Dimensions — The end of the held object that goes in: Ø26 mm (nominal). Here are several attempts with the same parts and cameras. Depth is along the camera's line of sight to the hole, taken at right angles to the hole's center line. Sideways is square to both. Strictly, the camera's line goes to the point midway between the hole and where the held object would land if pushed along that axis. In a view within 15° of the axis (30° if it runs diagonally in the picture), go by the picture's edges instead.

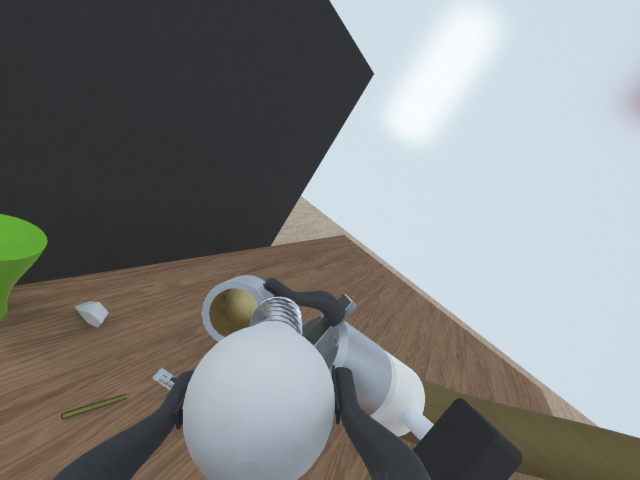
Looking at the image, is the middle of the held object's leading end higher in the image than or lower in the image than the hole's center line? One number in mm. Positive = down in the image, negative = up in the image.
1

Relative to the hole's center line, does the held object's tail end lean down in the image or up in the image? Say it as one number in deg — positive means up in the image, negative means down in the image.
-15.2

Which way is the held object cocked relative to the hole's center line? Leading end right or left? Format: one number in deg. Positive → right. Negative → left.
-2.4
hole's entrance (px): x=234, y=313

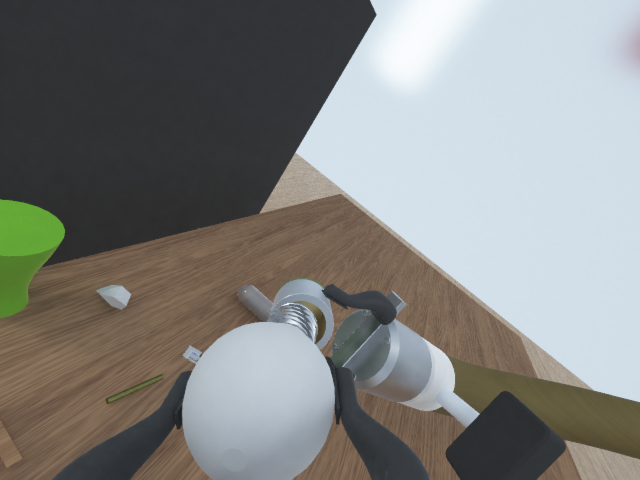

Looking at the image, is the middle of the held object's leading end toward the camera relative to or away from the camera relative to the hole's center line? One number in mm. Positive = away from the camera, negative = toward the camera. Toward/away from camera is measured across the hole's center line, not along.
-2

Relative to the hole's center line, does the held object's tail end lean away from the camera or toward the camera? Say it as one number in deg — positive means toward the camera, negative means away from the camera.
-1.5

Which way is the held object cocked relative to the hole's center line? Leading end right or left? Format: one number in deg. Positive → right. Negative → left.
8.3
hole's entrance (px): x=301, y=325

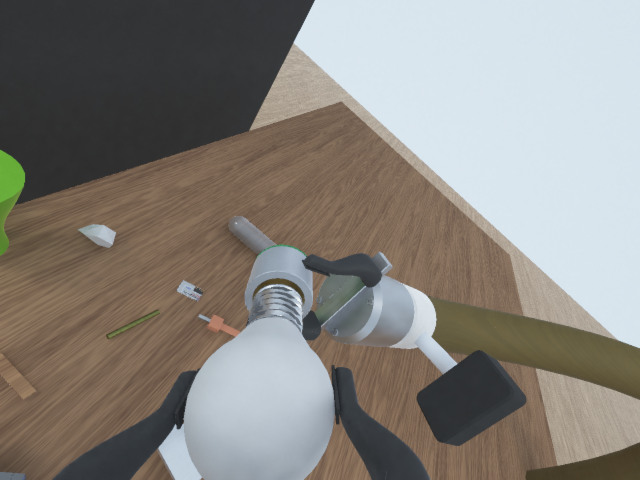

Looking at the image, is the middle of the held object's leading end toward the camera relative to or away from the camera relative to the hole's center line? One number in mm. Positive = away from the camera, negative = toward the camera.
0

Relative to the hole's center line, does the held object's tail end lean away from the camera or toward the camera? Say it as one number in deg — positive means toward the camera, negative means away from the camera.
-0.2

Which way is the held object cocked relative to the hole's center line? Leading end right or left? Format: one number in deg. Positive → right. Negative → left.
0.3
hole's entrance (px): x=278, y=300

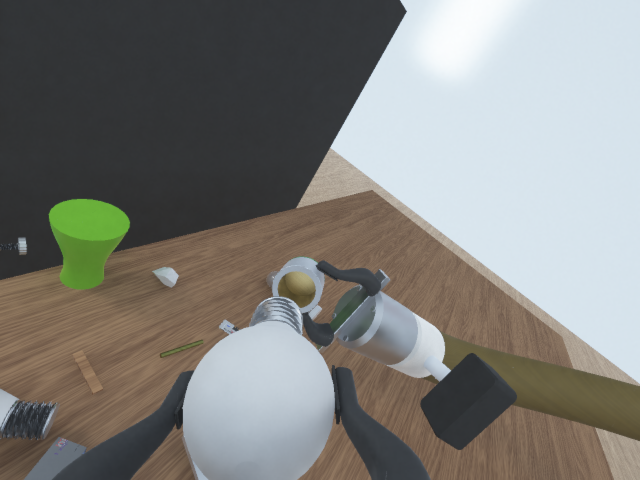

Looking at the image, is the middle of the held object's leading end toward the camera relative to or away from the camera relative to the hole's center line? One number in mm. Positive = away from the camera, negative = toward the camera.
-3

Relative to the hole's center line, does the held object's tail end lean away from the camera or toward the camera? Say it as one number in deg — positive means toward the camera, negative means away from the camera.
-1.6

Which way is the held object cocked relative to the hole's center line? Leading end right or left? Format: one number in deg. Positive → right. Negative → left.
-8.9
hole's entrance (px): x=296, y=289

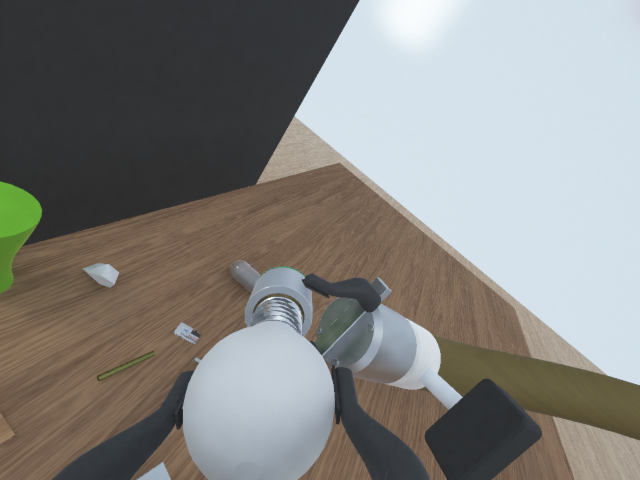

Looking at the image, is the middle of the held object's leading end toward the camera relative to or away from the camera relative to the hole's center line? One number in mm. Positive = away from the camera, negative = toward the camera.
0

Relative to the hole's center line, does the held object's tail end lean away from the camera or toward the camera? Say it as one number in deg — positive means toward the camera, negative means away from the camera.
0.0

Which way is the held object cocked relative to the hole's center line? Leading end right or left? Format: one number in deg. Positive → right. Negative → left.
0.0
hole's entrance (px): x=278, y=317

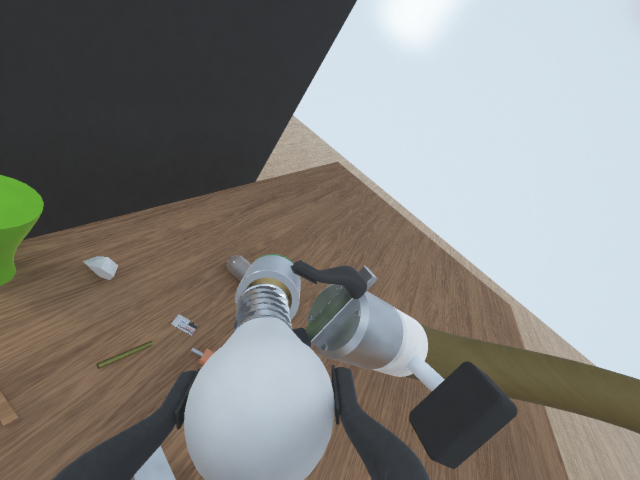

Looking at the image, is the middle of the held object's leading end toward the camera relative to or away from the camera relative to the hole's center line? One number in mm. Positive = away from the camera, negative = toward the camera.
-5

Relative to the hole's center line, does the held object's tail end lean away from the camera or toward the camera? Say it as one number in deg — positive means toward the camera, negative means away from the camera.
-9.4

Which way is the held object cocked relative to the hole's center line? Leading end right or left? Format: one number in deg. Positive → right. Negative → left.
-10.7
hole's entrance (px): x=267, y=300

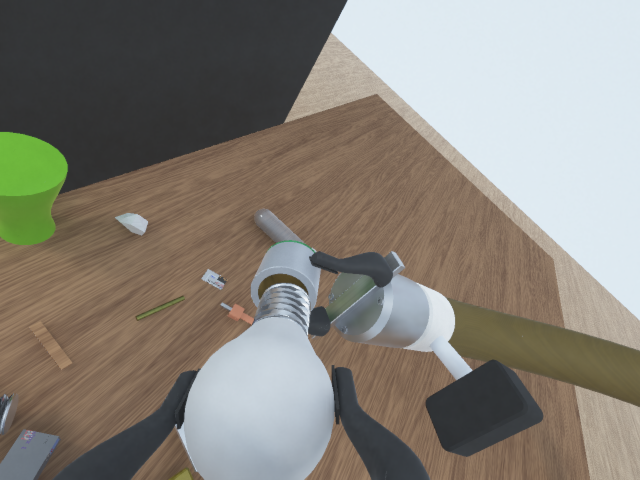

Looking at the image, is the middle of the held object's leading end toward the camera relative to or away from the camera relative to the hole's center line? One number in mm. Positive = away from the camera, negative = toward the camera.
-1

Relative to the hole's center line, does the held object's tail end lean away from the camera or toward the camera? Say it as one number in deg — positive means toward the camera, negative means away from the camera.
0.6

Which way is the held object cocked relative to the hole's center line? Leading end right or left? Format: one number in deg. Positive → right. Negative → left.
-1.8
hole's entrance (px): x=283, y=295

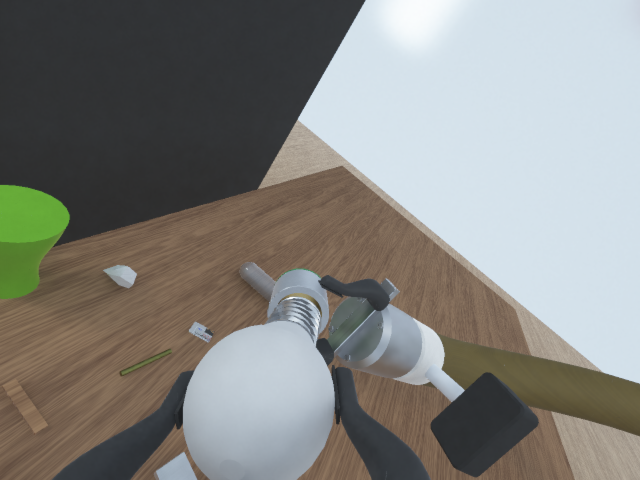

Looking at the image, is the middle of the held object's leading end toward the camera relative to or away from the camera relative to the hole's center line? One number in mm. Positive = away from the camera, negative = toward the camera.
-6

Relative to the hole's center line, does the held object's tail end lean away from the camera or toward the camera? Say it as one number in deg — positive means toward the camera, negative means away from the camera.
-1.1

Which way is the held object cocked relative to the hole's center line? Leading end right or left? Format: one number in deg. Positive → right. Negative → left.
10.0
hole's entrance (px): x=298, y=314
